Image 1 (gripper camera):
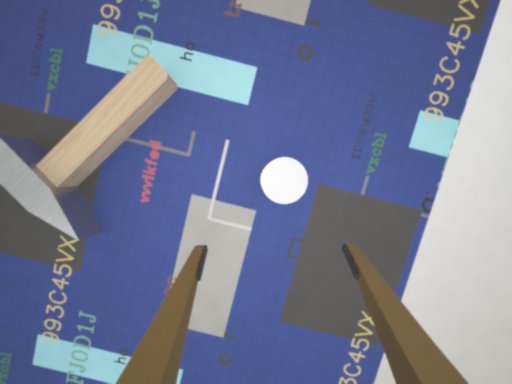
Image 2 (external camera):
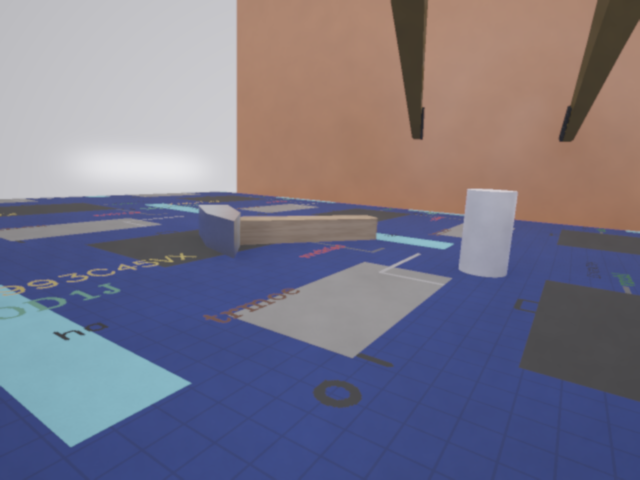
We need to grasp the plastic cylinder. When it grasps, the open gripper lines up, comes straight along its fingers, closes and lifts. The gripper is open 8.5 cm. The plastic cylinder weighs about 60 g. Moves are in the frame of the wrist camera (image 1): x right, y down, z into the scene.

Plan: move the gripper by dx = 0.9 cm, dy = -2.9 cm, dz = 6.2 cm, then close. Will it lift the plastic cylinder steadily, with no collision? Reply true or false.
false

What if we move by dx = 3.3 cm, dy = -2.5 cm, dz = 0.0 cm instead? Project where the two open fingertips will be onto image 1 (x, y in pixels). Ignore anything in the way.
(259, 207) and (395, 206)

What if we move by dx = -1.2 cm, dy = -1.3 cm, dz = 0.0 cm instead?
(188, 226) and (323, 224)
